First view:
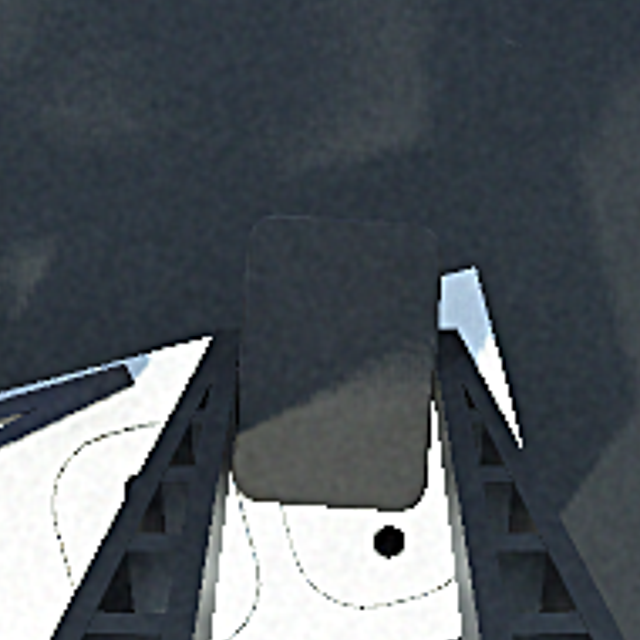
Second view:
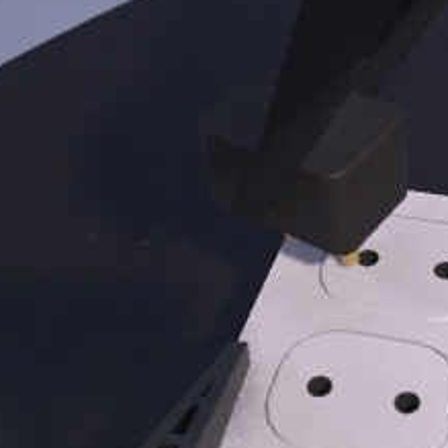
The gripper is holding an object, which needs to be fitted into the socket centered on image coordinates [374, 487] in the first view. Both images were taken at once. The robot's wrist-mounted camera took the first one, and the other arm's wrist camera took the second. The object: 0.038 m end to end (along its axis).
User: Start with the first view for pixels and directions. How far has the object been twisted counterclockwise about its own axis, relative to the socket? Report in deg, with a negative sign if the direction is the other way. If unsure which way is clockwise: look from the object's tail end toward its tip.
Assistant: -19

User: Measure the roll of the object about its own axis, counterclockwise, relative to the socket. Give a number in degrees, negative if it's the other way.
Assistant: -19

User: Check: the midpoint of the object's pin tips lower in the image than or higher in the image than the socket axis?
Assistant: higher

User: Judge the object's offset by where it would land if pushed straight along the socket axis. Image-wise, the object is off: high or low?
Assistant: High

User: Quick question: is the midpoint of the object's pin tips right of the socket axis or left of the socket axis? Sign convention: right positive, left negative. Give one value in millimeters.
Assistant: -6.3
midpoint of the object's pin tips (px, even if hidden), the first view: (337, 364)
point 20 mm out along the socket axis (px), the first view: (379, 500)
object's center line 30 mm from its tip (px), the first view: (337, 363)
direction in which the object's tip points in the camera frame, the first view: [0.00, 0.03, 1.00]
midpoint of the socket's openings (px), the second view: (406, 264)
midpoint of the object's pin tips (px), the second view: (317, 245)
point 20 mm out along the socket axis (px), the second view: (403, 201)
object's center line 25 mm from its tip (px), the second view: (306, 164)
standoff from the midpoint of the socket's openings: 2.6 mm
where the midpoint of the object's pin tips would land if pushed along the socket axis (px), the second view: (319, 253)
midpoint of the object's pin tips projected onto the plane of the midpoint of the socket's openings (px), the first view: (337, 364)
